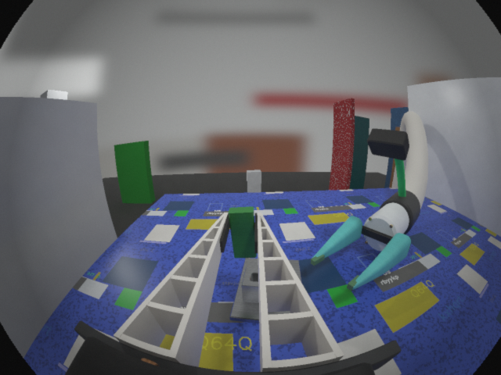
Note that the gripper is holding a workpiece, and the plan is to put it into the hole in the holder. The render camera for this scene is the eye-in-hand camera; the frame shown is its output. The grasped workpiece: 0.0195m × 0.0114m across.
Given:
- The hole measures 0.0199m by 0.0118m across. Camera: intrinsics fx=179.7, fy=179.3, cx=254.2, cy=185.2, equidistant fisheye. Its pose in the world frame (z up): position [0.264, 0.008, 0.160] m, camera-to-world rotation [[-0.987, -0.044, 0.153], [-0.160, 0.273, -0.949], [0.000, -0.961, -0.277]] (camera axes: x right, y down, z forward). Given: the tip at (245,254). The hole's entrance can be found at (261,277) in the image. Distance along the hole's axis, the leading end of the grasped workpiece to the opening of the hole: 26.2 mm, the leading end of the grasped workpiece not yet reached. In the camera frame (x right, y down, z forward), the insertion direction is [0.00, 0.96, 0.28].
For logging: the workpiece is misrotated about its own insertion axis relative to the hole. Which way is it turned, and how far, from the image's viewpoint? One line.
counterclockwise 7 degrees
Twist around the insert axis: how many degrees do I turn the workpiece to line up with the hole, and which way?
7°, clockwise
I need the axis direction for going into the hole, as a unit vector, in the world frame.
[0.00, 0.00, -1.00]
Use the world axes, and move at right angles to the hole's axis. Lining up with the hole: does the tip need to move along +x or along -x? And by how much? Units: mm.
-x, 14.7 mm
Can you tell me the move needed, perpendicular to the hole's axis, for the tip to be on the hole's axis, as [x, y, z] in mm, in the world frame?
[-14.7, 1.2, 0.0]
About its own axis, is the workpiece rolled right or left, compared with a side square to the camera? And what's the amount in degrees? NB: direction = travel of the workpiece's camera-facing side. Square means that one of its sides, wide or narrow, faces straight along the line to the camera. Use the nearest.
left, 6 degrees
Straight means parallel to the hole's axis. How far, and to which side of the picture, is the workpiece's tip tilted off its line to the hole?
3° to the right
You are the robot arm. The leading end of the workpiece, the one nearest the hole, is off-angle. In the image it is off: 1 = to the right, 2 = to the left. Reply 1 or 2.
1
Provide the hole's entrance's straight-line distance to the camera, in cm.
17.8 cm
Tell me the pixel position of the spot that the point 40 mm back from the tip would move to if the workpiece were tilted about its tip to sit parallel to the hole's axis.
(244,213)
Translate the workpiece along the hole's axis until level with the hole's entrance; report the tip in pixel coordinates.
(246,274)
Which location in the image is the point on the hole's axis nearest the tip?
(261,256)
